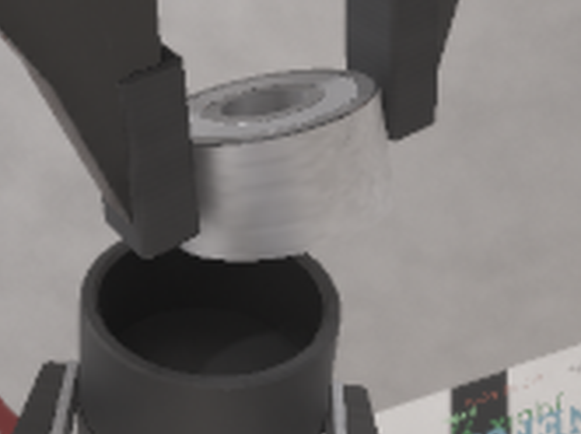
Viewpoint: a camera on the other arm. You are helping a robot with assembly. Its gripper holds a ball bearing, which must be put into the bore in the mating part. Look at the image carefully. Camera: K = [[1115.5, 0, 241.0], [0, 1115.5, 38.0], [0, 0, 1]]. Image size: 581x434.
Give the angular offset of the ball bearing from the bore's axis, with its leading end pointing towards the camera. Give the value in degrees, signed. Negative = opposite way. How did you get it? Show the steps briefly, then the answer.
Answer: If it were straight, the ball bearing would be seen about 56° from end-on
It's seen about 69° from end-on
Its tail end leans 69 - 56 = 13° further from the camera, so its leading end points nearer to the camera
Answer: 13
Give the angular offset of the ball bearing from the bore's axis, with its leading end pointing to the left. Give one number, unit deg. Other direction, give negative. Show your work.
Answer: Leading end at (283, 210)
10 mm back along its center line: (267, 127)
If it were straight, that would be at (291, 134)
The difference has a component of 24.4 px to the left
At about 9.0 px/mm, that's 24.4 / 9.0 = 2.7 mm
Its tail end leans asin(2.7 / 10) = 16° that way, so its leading end points to the right
Answer: -16
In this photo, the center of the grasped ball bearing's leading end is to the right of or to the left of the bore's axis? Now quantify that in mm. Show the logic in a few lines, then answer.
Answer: Leading end at (283, 210), bore at (211, 293)
Gap along the axis ≈ 11.1 mm
Pushed straight in, it lands at (274, 288)
Its miss has a component of 62.4 px to the right
Scale that way ≈ 8.51 px/mm
Offset = 62.4 / 8.51 = 7.3 mm
Answer: right, 7.3 mm
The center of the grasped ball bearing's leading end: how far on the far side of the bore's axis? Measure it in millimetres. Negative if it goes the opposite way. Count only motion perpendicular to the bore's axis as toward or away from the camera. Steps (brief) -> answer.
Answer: Leading end at (283, 210), bore at (211, 293)
Gap along the axis ≈ 11.1 mm
Pushed straight in, it lands at (274, 288)
Its miss has a component of 11.4 px further from the camera
Scale that way ≈ 5.38 px/mm
Offset = 11.4 / 5.38 = 2.1 mm
Answer: 2.1
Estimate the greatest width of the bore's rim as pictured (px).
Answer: 226 px
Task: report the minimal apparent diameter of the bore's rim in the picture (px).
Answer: 144 px
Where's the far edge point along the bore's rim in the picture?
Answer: (220, 228)
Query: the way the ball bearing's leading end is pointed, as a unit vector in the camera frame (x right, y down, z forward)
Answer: [0.19, 0.96, 0.21]
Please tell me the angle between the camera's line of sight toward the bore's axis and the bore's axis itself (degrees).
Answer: 52°
